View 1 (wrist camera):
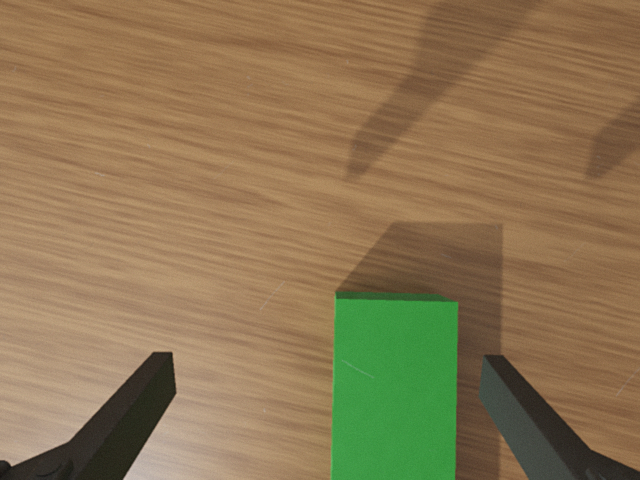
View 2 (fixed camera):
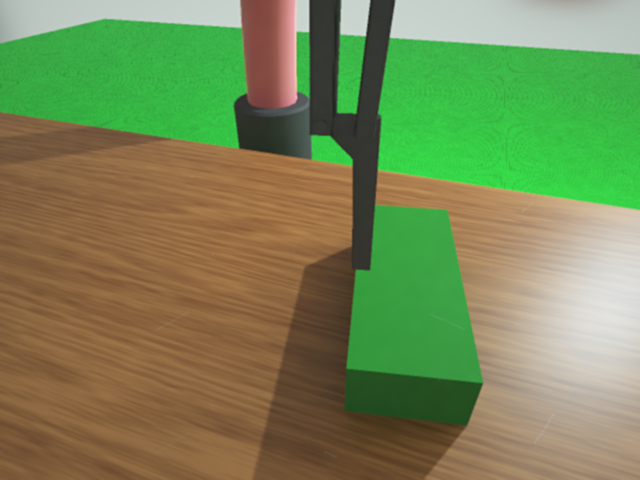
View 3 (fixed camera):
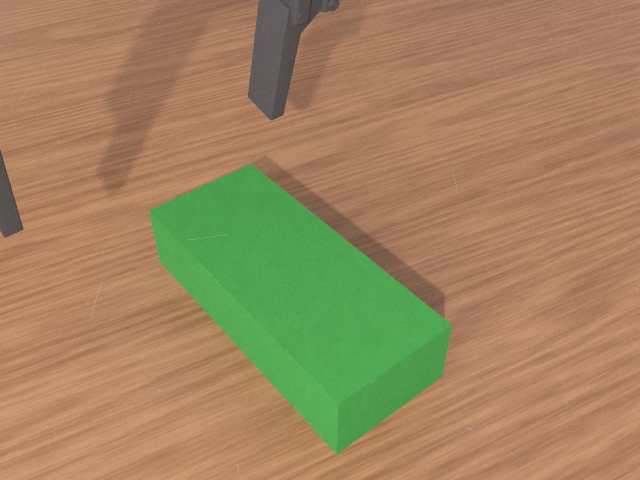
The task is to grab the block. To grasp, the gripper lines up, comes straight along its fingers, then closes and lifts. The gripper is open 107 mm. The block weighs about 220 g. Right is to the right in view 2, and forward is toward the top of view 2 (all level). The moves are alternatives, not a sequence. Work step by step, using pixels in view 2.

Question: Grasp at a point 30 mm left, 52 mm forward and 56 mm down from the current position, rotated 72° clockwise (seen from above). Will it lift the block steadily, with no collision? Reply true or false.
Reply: Open fingertips: (368, 231) and (436, 361)
Their height above the table: 20 mm
Way in: a finger hits the block at (466, 340).
Answer: false

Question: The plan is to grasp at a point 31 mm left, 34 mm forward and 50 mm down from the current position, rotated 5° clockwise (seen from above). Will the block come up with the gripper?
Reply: Open fingertips: (300, 288) and (508, 316)
Their height above the table: 25 mm
Way in: clear.
The fingers overlap it by 10 mm from their tips.
Width at the pads: 56 mm
Once gripped, the pads press on it head-on.
Weight: about 220 g
Center of mass: (404, 293)
The pads can hold that.
Answer: Yes.
